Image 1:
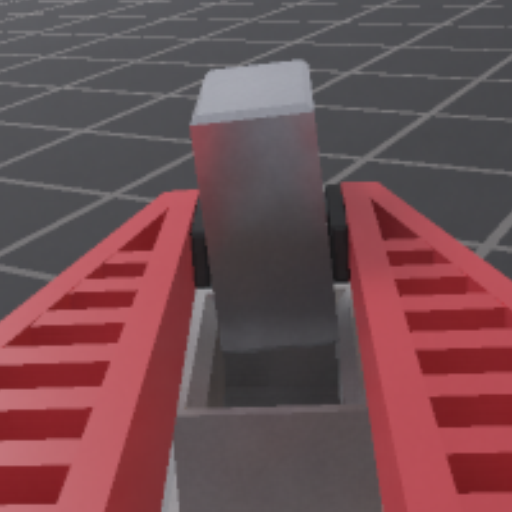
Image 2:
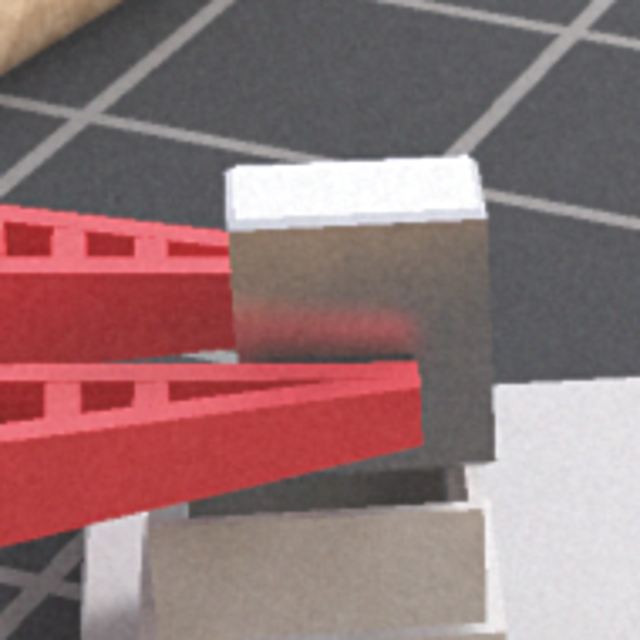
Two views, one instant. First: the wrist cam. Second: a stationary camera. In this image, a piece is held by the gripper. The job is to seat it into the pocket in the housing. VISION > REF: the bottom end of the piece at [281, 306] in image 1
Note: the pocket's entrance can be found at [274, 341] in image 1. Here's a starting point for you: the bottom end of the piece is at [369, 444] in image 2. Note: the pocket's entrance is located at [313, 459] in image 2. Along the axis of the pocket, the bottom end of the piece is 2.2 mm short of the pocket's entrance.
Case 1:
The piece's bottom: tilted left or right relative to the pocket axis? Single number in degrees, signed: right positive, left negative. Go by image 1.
+3
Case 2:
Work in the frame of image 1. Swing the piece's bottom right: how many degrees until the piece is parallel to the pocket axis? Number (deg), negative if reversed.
-3
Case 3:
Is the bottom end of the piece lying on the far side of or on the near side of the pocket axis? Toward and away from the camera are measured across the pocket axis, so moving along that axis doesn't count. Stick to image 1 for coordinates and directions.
Far side
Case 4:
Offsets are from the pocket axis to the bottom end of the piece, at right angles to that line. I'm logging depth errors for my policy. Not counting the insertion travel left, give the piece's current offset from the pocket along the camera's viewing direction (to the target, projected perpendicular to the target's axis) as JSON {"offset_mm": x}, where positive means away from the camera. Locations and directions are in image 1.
{"offset_mm": 6.0}
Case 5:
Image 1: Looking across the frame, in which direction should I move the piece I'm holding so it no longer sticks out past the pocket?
To the left.
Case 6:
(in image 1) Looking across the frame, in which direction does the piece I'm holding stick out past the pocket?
To the right.
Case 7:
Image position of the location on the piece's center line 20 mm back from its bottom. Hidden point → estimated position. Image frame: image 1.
[263, 165]
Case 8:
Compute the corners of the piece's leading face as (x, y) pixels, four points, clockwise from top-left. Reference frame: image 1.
[238, 274], [324, 266], [332, 344], [230, 353]
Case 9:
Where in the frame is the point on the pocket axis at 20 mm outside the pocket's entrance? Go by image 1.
[265, 196]
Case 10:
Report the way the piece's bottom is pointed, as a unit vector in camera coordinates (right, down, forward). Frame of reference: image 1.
[0.13, 0.96, 0.23]
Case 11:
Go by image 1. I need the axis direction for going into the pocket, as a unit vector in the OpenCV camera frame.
[0.08, 0.97, 0.24]
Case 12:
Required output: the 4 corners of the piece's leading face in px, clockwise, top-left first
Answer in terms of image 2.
[253, 424], [478, 410], [487, 465], [255, 480]
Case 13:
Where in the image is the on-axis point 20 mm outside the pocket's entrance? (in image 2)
[303, 301]
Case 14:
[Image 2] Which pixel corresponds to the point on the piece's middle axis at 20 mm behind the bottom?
[359, 280]
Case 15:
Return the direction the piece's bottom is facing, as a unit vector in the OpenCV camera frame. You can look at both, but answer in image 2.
[-0.05, 0.86, 0.50]
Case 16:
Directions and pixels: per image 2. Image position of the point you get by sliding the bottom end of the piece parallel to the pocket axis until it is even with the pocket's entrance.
[370, 461]
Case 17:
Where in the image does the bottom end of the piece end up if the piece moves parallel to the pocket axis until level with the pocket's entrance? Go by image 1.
[282, 321]
